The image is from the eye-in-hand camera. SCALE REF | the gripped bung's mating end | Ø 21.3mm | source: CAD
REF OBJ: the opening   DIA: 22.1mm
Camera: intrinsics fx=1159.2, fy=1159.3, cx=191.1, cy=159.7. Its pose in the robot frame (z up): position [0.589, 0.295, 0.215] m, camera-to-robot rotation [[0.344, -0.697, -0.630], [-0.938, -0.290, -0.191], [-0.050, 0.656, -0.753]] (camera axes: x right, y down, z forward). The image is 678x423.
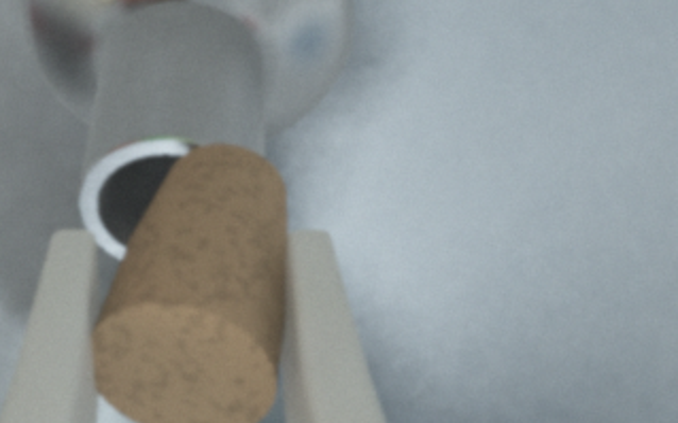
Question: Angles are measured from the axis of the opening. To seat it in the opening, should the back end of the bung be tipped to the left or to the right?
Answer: right
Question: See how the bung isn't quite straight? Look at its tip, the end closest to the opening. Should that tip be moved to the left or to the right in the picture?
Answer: Left
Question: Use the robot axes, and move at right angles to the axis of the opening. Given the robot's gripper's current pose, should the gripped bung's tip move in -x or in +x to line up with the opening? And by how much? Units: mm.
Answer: 12.3 mm -x
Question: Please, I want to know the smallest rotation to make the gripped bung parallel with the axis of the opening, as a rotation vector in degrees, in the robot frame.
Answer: [9, 0, 0]
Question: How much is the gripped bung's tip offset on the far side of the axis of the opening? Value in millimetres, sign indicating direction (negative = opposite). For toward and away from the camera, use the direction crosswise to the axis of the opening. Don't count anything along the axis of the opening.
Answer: -10.3
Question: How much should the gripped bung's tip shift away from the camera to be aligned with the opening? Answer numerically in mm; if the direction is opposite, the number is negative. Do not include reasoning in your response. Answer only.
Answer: 10.3
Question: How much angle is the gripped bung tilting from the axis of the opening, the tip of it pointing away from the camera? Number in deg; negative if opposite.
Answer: 3
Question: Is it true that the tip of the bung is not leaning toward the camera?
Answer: Yes
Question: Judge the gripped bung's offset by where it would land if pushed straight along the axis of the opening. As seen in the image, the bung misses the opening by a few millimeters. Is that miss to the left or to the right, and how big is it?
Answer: To the right, 8.0 mm
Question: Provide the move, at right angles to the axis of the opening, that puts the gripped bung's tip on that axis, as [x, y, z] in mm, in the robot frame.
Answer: [-12.3, 4.5, 0.0]
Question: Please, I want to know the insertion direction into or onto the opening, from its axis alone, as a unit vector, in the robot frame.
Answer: [0.00, 0.00, -1.00]
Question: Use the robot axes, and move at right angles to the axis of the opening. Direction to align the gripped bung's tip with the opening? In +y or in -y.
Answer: +y
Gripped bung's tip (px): (227, 191)
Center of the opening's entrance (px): (170, 209)
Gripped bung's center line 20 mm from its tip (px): (201, 292)
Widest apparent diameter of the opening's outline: 149 px
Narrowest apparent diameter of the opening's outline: 107 px
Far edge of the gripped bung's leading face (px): (223, 236)
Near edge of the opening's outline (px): (172, 153)
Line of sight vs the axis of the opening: 44°
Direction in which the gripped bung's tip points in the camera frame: [0.19, -0.60, 0.78]
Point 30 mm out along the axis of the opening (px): (155, 370)
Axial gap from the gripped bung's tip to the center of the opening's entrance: 6.5 mm
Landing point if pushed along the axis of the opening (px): (228, 161)
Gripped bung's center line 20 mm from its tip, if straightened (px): (223, 300)
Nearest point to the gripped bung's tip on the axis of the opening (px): (167, 240)
